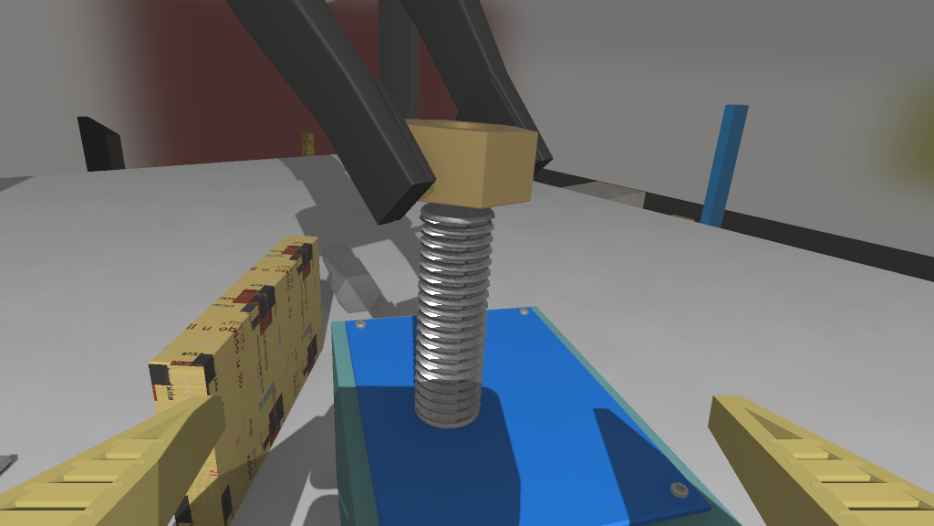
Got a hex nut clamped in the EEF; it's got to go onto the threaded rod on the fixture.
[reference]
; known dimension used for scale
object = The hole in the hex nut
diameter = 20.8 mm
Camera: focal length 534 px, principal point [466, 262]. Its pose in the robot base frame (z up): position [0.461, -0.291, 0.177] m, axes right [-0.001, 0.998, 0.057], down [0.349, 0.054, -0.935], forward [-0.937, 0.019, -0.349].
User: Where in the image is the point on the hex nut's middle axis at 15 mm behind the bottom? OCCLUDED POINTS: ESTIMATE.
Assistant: [463, 133]
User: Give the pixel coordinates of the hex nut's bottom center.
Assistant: [459, 193]
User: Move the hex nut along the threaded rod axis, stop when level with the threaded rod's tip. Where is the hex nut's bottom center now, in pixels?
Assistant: [458, 208]
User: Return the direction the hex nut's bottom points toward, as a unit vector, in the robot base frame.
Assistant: [0.04, -0.02, -1.00]
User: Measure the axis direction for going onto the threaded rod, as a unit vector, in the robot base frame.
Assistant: [0.00, 0.00, -1.00]
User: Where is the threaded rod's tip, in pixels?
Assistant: [457, 208]
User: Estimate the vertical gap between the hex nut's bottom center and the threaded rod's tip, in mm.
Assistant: 4.1 mm
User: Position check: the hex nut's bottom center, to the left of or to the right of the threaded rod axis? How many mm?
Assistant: Right, 0.2 mm
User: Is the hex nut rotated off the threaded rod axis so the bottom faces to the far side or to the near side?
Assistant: Near side
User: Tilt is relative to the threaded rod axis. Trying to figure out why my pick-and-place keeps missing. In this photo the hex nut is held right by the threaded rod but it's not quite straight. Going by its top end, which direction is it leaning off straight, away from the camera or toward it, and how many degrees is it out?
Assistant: Away from the camera, 2.5°
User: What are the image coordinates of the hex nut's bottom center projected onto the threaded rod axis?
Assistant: [458, 193]
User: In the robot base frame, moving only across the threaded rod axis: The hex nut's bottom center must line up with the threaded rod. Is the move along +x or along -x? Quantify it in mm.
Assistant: +x, 0.3 mm
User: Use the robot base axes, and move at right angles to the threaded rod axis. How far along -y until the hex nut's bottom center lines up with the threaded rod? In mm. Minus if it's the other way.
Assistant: 0.2
